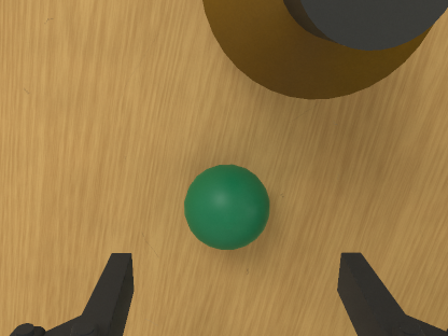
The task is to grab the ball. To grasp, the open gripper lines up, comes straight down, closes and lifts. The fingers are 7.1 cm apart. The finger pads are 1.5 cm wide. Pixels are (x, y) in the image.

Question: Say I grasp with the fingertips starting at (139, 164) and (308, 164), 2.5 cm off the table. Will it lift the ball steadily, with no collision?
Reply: No.
